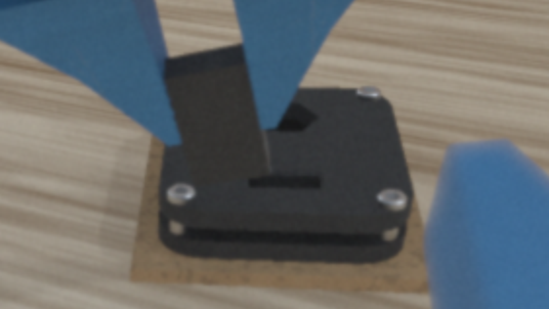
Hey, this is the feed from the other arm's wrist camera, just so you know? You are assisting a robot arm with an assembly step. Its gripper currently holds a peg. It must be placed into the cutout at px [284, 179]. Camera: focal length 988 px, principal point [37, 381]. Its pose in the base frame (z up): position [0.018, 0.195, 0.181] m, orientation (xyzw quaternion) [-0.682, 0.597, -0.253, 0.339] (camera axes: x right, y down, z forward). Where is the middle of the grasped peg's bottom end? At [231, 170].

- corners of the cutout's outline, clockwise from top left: [248, 171], [319, 173], [321, 187], [248, 185]
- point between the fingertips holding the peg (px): [221, 121]
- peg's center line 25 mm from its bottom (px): [209, 78]
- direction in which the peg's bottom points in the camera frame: [0.32, 0.53, 0.78]
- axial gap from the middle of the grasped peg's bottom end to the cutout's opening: 1.27 cm
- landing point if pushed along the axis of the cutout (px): [227, 222]

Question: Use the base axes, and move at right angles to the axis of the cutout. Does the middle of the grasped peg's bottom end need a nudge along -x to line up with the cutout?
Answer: no

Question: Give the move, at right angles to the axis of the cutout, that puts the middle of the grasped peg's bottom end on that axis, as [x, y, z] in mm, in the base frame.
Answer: [20.0, -12.6, 0.0]

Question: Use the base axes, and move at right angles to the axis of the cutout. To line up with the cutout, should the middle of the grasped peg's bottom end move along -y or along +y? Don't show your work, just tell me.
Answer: -y

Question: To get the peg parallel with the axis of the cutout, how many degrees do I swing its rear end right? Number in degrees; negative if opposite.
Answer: 12

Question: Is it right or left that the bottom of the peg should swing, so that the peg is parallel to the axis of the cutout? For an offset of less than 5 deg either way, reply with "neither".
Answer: left

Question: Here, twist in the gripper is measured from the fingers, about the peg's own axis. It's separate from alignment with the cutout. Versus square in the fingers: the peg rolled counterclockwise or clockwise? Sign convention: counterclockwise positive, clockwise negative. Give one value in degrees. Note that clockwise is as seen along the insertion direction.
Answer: 0

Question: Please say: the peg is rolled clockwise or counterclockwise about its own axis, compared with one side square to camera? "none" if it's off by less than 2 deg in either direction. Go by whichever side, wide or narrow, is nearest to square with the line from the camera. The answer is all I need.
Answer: clockwise

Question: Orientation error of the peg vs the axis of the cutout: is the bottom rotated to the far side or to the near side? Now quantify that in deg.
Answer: far side, 18 deg

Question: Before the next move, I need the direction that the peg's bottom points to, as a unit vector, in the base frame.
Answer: [0.30, -0.22, -0.93]

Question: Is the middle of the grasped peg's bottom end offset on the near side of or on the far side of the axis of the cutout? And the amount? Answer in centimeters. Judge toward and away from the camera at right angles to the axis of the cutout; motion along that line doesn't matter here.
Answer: near side, 2.06 cm

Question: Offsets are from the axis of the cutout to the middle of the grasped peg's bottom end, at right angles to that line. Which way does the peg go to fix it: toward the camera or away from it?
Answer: Away from the camera, 20.6 mm.
